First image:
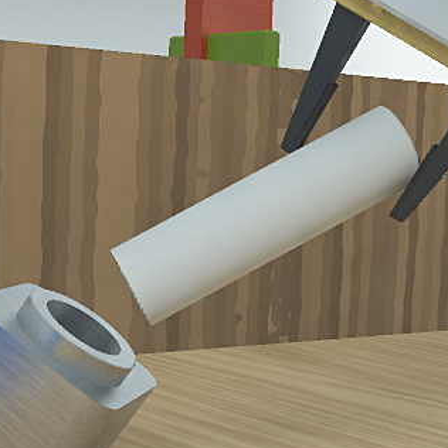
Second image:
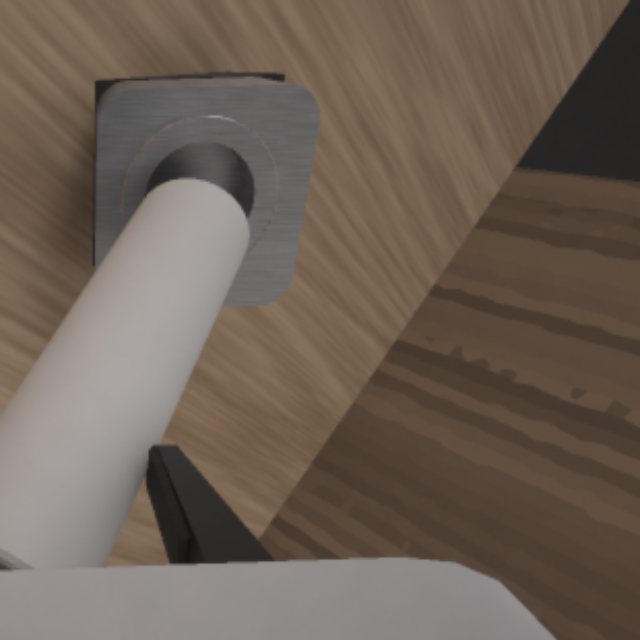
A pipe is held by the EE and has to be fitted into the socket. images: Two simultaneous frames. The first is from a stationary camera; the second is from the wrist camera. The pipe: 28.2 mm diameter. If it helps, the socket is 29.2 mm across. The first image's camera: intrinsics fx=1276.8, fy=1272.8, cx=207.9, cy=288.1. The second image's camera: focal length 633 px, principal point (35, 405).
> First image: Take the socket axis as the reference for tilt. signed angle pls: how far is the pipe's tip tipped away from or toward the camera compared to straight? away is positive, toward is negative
-15.6°
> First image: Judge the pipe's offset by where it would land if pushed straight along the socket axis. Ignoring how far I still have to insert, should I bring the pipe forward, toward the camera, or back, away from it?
I should bring it forward.
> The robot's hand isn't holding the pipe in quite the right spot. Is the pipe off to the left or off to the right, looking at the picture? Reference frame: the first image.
It's off to the right.
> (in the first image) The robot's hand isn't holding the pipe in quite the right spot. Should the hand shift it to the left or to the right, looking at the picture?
It should shift it to the left.
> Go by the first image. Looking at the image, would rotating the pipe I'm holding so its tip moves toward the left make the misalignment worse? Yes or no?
Yes
